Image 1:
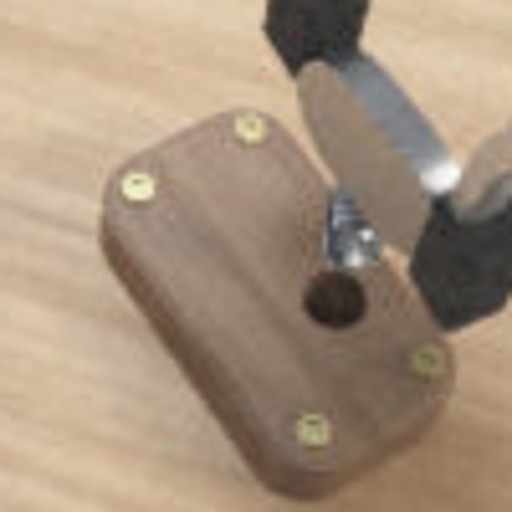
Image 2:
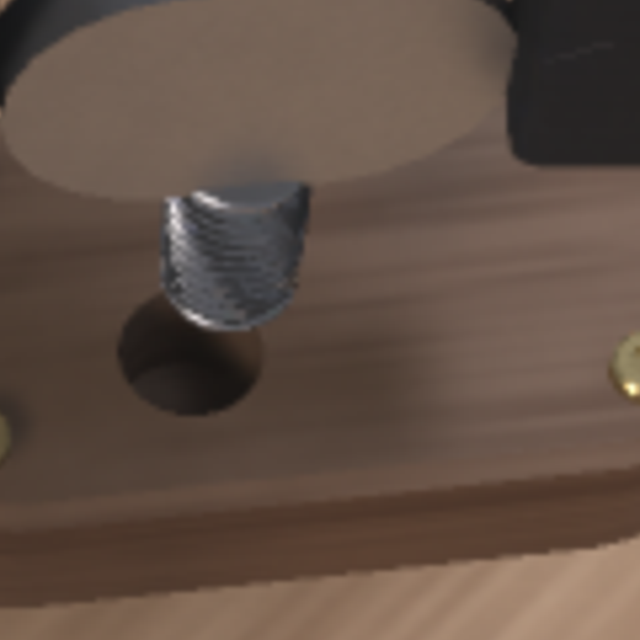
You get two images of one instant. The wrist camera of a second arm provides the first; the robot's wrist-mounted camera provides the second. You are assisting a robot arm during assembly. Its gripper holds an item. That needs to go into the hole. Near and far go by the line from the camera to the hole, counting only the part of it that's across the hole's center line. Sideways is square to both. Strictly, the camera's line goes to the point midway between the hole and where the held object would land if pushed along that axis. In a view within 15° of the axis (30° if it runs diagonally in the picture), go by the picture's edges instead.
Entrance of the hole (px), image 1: [334, 299]
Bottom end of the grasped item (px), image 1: [350, 244]
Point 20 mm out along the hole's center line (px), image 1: [358, 224]
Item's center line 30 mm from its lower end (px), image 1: [391, 114]
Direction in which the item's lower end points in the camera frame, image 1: [-0.01, 0.47, 0.88]
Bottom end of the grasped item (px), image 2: [228, 273]
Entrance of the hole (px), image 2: [191, 351]
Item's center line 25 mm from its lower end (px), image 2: [255, 21]
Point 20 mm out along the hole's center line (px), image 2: [207, 173]
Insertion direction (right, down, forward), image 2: [0.03, 0.48, 0.88]
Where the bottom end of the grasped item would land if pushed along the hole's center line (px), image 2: [218, 370]
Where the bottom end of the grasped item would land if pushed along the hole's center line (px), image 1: [337, 286]
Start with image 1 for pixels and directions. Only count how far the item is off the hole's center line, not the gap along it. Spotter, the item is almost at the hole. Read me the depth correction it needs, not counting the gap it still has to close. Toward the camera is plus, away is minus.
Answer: +2.0 mm
